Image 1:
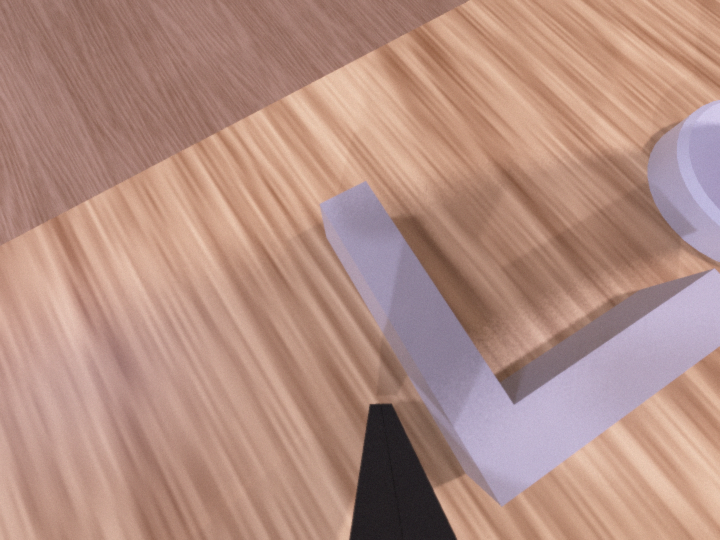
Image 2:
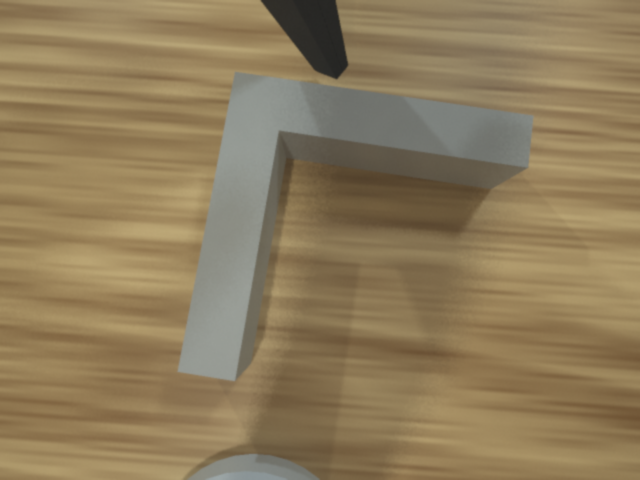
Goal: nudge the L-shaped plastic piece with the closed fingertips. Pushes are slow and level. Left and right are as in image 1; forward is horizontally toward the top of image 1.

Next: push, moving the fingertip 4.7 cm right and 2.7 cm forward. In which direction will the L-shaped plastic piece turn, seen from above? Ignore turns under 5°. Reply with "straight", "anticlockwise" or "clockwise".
straight
